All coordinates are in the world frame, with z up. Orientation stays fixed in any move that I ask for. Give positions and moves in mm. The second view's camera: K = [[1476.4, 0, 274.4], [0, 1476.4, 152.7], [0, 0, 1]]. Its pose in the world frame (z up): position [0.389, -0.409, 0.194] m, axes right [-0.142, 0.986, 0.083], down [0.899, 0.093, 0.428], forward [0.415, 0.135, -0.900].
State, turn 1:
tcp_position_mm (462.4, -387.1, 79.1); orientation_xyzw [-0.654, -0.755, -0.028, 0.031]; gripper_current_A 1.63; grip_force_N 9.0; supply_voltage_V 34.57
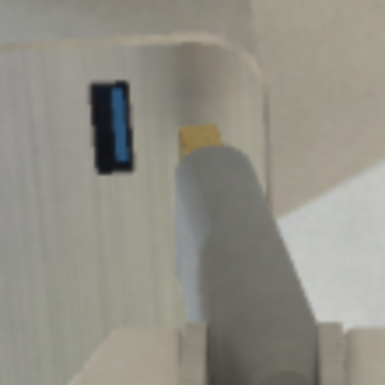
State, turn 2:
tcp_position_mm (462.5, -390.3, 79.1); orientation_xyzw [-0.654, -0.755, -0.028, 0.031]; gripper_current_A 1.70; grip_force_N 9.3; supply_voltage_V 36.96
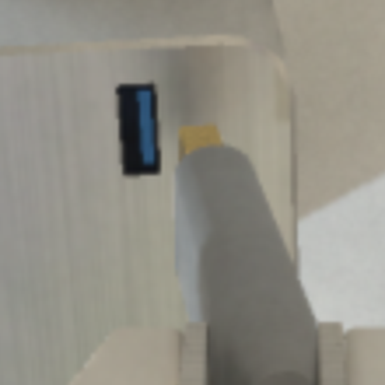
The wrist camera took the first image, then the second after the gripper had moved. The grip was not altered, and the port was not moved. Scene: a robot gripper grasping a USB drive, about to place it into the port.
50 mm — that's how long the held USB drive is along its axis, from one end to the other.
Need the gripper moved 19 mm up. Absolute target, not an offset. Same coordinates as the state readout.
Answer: (462.5, -390.3, 98.1)

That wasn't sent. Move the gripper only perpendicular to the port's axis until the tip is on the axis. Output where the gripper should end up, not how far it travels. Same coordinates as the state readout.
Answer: (463.0, -397.1, 79.1)
